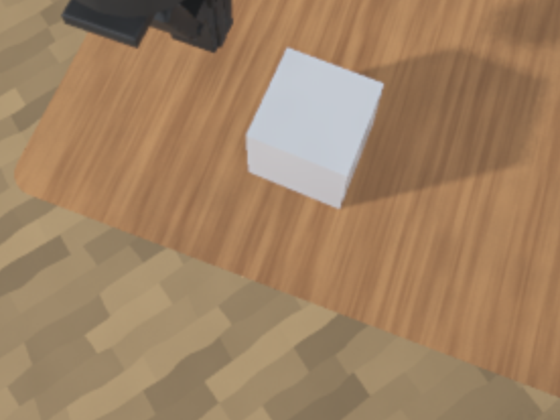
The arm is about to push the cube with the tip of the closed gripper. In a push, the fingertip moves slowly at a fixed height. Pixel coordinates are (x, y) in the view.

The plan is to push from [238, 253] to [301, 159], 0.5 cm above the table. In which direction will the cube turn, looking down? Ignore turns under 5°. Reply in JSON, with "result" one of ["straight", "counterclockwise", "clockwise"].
{"result": "straight"}
